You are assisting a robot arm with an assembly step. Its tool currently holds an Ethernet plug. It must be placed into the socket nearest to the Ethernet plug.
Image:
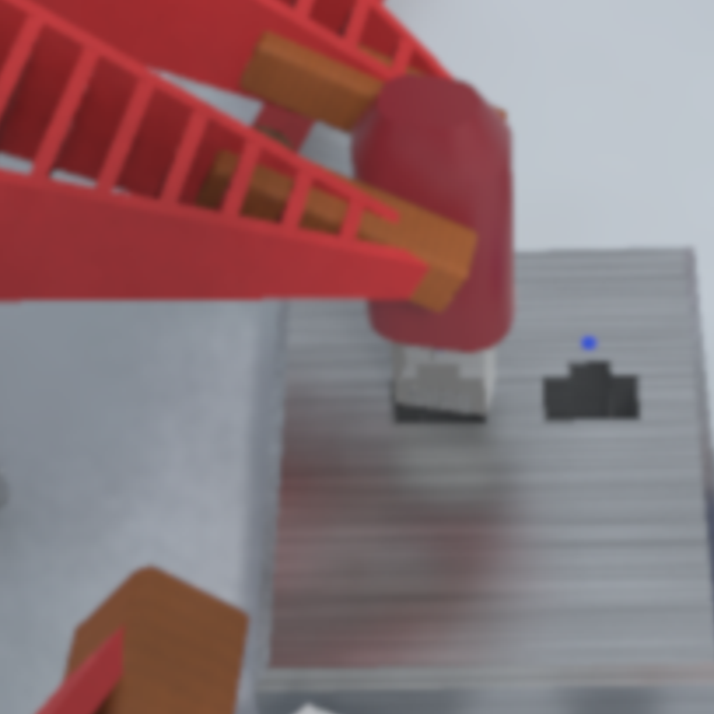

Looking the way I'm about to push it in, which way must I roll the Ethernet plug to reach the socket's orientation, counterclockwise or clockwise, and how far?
Counterclockwise, 11°.

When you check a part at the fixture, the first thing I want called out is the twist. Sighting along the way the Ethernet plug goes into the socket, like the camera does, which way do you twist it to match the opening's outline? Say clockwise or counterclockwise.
counterclockwise

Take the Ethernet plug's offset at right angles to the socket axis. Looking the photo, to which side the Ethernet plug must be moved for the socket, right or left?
Left
